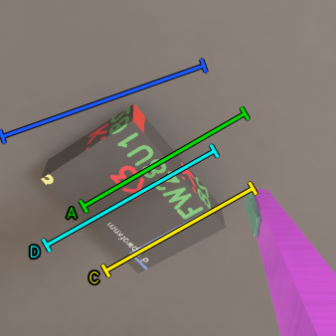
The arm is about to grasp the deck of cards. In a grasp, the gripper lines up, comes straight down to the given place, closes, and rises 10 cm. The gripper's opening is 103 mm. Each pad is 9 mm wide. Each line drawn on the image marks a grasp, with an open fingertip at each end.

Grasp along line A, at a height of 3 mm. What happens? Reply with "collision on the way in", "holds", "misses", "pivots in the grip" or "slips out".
holds
